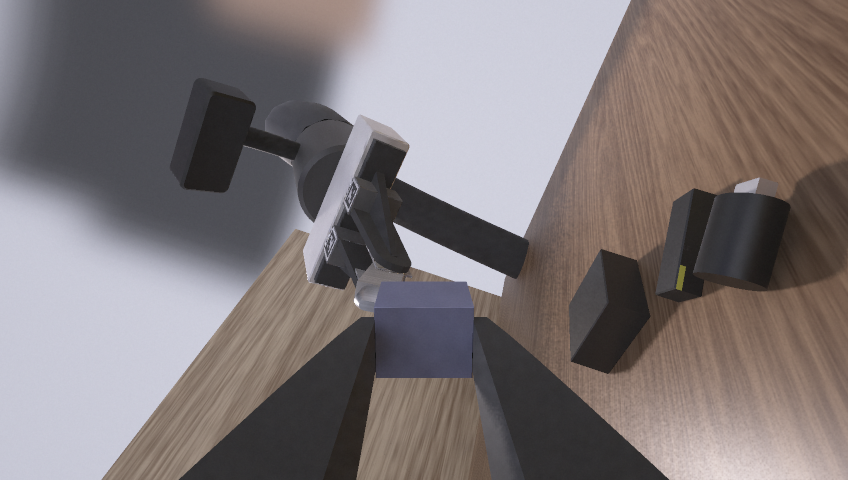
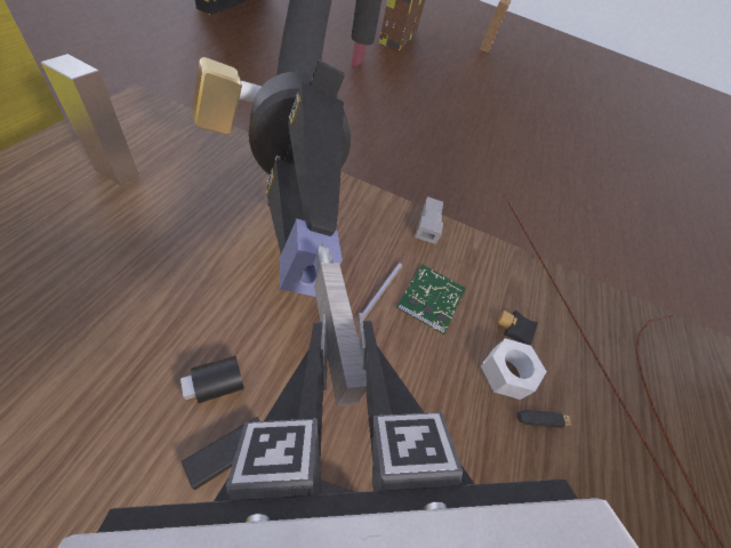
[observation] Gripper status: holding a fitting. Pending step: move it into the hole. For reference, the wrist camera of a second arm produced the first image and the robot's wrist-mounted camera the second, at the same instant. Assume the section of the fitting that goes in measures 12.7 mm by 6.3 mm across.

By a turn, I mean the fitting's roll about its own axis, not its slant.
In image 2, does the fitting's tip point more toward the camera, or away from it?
Away

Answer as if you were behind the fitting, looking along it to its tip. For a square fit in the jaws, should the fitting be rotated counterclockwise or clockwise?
Counterclockwise

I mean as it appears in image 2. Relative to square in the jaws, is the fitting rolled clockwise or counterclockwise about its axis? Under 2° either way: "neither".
Clockwise

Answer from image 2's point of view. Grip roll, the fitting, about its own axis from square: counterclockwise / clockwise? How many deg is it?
Clockwise, 15°

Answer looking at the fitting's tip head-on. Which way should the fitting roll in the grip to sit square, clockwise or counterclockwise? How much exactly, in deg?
Clockwise, 15°
